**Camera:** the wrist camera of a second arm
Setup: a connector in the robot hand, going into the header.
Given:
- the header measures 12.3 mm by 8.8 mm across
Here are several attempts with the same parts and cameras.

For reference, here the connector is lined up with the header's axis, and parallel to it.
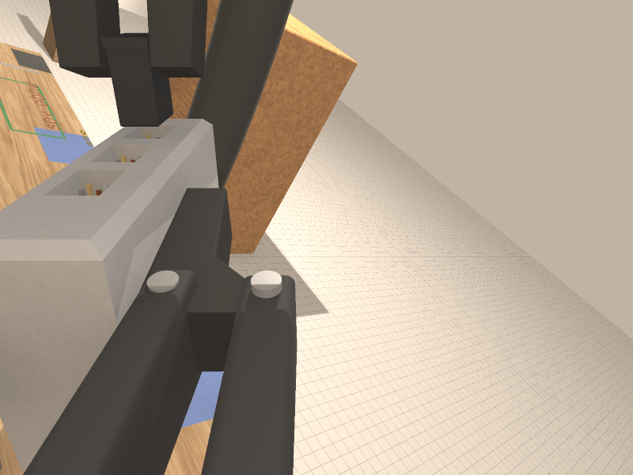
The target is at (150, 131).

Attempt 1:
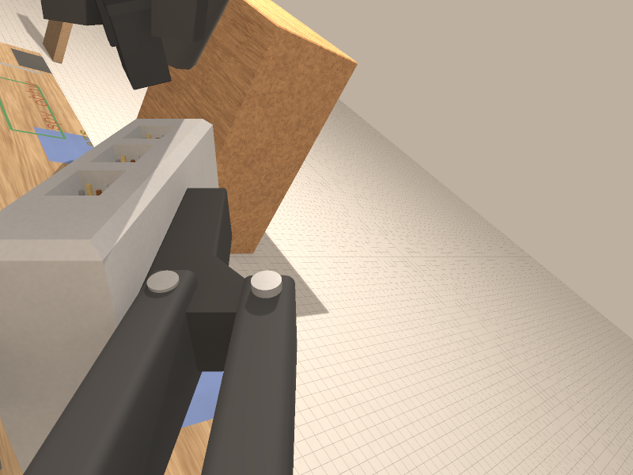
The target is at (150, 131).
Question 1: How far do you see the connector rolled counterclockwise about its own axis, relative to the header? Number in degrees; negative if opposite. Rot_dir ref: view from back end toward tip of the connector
27
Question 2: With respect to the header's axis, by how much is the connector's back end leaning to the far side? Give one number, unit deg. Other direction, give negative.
-19
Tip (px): (146, 74)

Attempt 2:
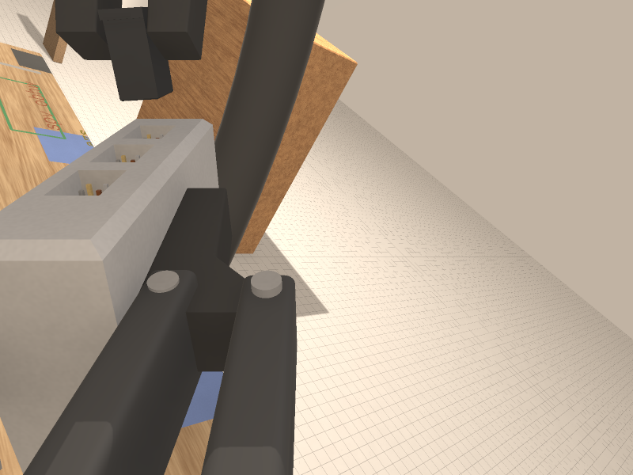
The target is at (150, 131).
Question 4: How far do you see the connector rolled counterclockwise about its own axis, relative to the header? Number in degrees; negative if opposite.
0
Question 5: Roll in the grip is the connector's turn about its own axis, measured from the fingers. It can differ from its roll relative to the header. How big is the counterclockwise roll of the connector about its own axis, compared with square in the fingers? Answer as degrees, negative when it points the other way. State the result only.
0
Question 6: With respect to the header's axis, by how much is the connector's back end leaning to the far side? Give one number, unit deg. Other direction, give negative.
3
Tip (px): (148, 96)

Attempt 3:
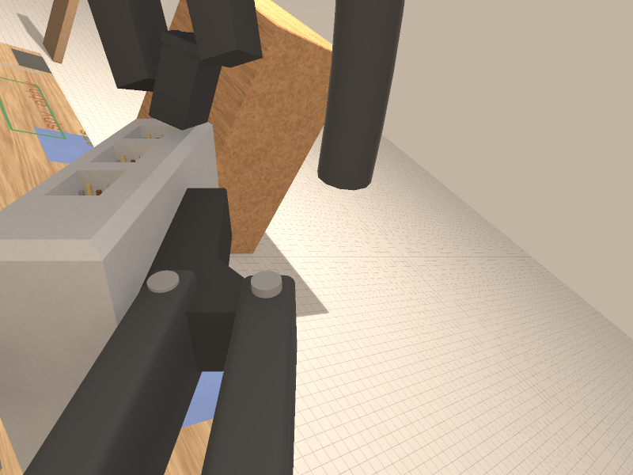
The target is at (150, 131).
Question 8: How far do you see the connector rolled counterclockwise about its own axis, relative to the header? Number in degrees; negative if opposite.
-15
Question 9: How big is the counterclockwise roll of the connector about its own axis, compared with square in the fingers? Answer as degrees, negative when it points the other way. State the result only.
3
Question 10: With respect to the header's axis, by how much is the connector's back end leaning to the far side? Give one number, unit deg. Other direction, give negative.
-6
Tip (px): (179, 119)

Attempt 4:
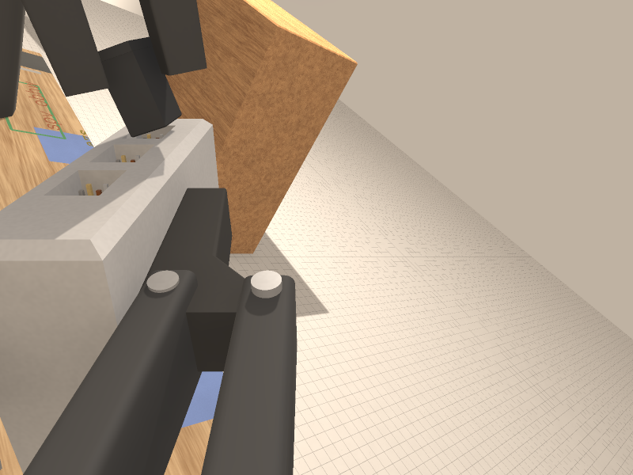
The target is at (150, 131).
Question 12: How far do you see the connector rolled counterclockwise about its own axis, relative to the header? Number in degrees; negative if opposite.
-2
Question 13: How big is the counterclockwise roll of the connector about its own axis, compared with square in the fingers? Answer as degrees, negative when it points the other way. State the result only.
-30
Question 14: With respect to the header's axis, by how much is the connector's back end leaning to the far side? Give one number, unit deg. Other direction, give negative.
7
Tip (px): (158, 126)

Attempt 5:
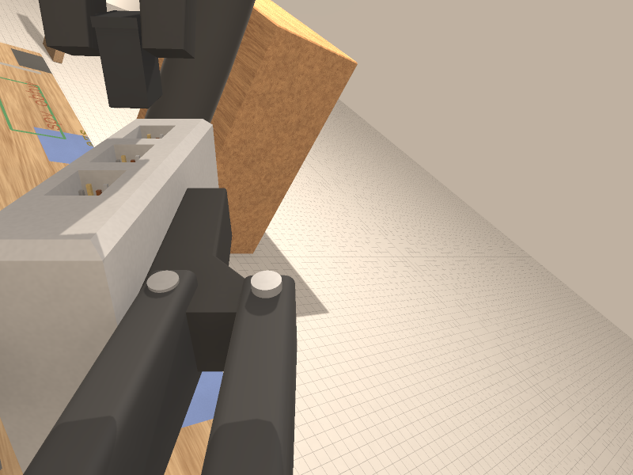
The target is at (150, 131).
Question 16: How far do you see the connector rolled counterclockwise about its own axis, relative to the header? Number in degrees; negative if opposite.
2
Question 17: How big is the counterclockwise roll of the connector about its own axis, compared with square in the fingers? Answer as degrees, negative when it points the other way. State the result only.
-2
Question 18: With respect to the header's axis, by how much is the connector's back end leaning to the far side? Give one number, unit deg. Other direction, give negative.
-4
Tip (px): (137, 101)

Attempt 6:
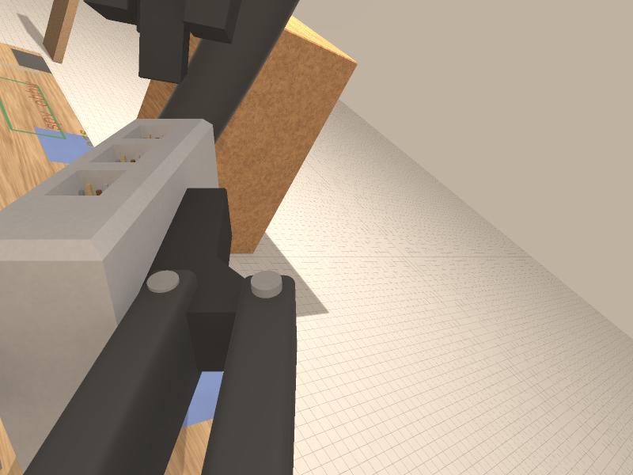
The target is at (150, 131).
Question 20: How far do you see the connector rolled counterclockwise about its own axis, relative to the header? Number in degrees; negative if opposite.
7
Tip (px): (164, 76)

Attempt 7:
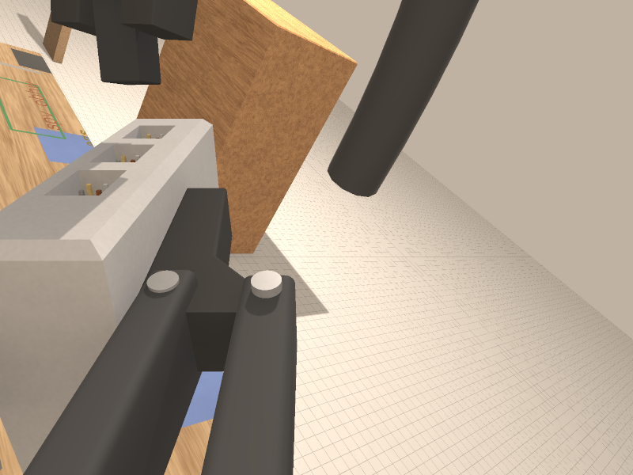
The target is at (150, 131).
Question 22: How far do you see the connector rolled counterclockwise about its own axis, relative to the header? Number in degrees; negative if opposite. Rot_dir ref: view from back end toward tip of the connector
-4
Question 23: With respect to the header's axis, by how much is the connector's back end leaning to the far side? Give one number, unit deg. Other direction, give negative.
11
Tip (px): (132, 83)
